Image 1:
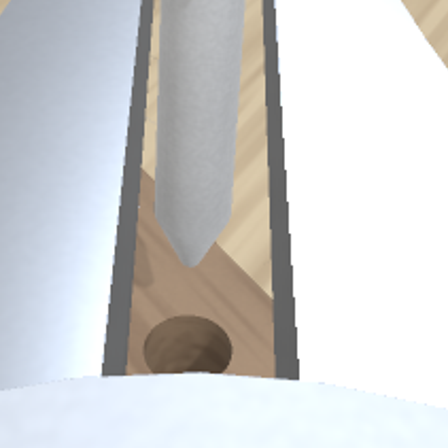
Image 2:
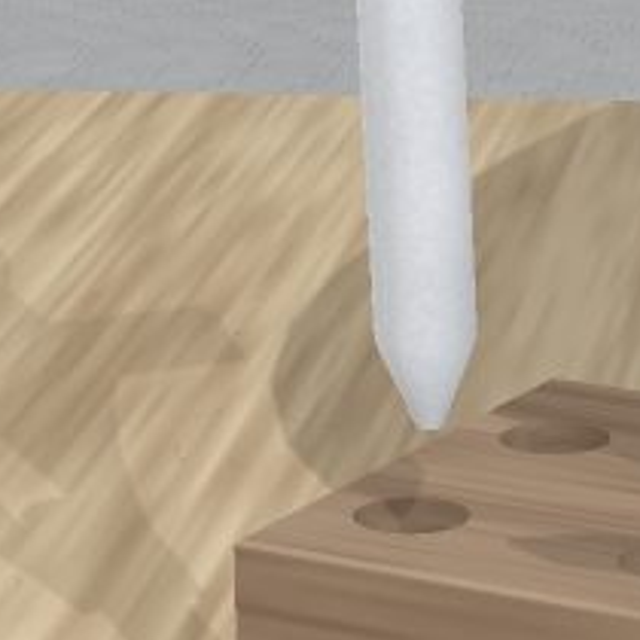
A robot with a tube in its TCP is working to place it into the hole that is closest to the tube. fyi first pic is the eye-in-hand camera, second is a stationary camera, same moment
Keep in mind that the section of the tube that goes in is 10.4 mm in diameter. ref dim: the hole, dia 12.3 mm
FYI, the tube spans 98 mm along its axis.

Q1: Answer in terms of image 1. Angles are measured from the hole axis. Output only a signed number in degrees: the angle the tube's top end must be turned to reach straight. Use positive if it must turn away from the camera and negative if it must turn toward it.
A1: 2

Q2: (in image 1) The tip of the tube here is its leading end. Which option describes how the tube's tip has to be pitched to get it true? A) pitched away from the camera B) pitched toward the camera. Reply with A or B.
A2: B

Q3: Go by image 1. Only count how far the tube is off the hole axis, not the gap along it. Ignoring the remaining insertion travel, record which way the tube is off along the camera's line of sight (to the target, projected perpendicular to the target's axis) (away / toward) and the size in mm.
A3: Away, 5.5 mm
